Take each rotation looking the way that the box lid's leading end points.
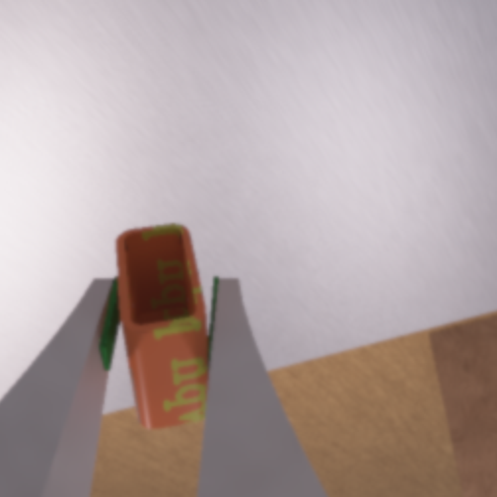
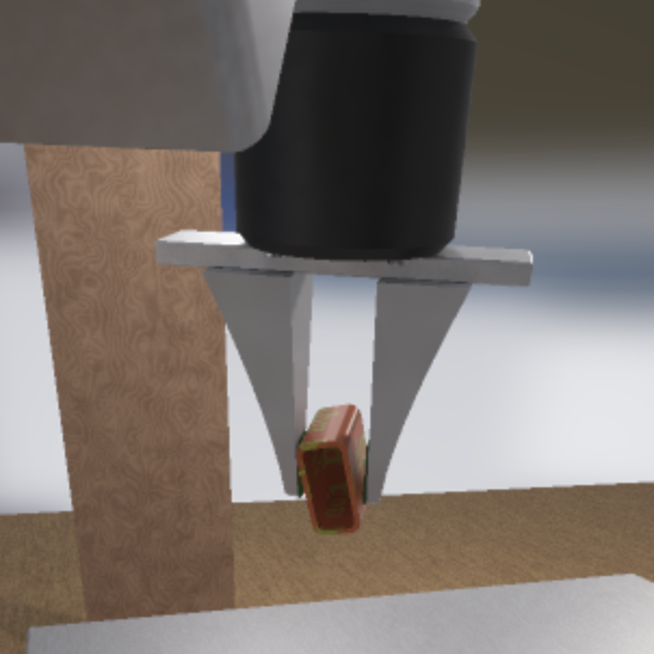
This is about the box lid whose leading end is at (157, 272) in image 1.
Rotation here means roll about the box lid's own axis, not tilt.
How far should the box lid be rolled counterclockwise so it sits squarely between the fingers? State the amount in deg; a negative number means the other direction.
13
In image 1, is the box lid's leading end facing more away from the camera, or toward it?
toward
